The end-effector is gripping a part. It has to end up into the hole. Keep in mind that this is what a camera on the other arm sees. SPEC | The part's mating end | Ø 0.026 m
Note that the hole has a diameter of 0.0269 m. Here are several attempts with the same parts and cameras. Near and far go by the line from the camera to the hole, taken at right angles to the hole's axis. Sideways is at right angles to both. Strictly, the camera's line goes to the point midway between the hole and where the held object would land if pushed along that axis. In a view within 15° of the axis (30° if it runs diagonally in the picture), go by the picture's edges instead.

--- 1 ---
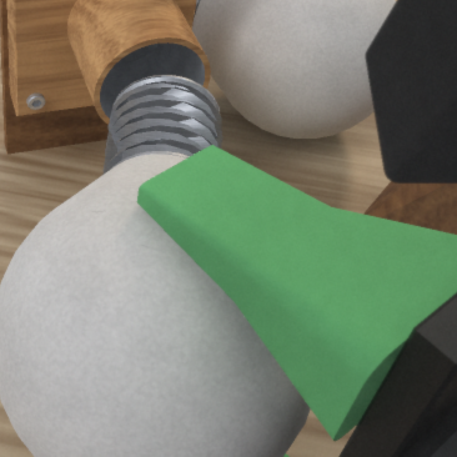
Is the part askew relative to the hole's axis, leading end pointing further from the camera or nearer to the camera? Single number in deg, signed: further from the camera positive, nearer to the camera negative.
+8
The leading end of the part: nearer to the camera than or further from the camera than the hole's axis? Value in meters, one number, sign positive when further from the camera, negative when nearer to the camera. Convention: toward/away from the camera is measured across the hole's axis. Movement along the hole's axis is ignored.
-0.0028
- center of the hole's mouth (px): [152, 87]
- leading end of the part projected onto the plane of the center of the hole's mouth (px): [149, 80]

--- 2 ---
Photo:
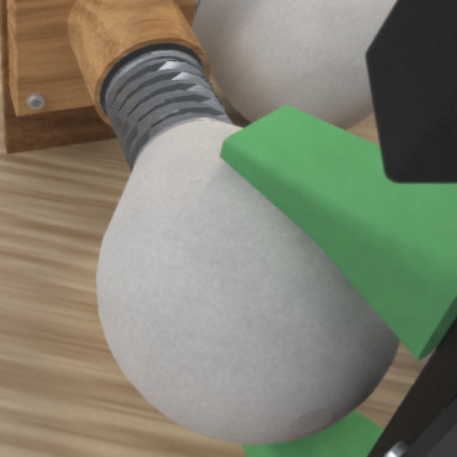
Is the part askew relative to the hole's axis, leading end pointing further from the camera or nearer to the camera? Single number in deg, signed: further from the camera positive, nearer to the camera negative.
0
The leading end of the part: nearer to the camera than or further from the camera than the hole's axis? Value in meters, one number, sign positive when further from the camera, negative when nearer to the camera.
0.0000
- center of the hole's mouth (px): [152, 87]
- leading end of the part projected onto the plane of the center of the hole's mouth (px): [152, 87]

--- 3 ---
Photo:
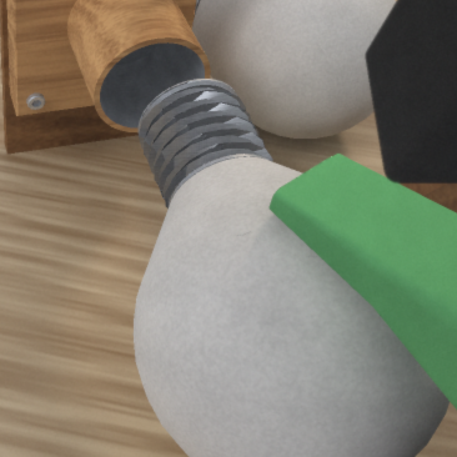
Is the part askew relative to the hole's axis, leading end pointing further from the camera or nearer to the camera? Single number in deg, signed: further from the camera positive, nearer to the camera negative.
-1
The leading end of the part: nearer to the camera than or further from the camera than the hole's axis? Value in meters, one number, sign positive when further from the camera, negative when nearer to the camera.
+0.0025
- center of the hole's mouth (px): [152, 87]
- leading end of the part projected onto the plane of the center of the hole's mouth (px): [172, 85]

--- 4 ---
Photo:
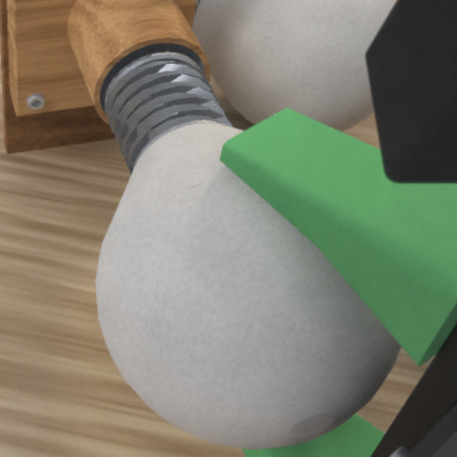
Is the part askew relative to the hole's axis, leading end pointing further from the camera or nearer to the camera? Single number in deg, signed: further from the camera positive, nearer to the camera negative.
0
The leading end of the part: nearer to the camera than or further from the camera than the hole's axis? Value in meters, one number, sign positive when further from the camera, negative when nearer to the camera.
-0.0001
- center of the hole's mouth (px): [152, 87]
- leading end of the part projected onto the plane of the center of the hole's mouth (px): [151, 87]

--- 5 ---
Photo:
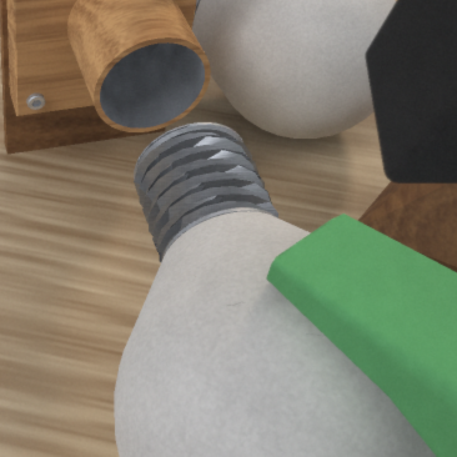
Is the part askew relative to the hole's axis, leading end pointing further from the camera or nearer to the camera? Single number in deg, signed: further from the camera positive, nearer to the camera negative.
+1
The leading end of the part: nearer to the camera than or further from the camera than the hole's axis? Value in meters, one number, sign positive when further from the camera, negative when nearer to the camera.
-0.0027
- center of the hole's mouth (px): [152, 87]
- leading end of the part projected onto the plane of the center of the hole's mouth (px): [149, 79]

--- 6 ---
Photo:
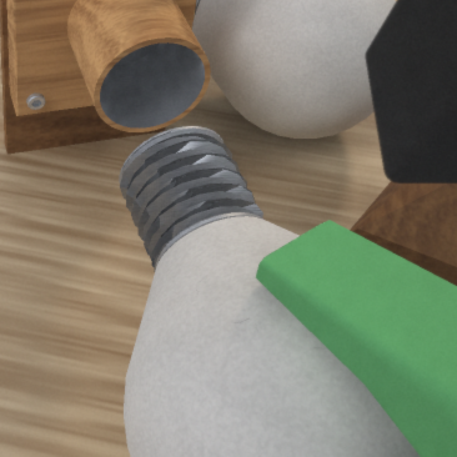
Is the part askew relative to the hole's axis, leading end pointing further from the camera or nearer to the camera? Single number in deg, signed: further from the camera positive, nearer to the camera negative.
-4
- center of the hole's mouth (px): [152, 87]
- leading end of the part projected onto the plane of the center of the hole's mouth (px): [138, 92]

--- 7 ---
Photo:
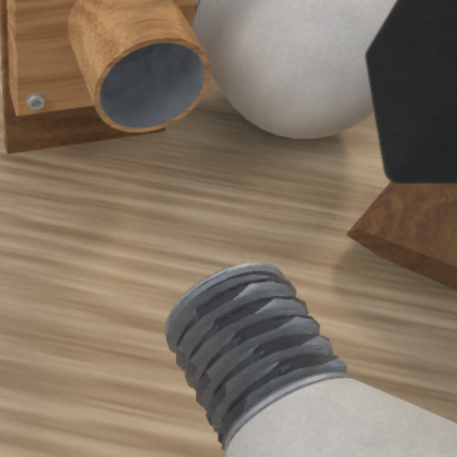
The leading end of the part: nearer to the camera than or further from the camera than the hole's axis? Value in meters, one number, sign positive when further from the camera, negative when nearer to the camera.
-0.0040
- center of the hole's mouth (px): [152, 87]
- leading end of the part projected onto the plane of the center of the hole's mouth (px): [127, 86]

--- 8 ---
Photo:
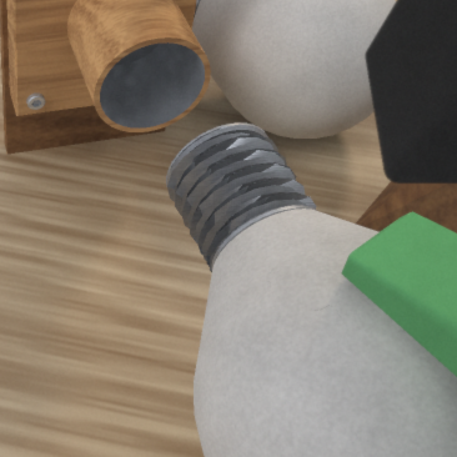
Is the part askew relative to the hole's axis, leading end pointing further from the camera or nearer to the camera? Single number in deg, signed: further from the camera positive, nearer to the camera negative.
-3
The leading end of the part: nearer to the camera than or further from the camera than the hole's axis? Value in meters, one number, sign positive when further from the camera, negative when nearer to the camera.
+0.0026
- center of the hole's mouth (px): [152, 87]
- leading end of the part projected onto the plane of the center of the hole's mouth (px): [176, 83]
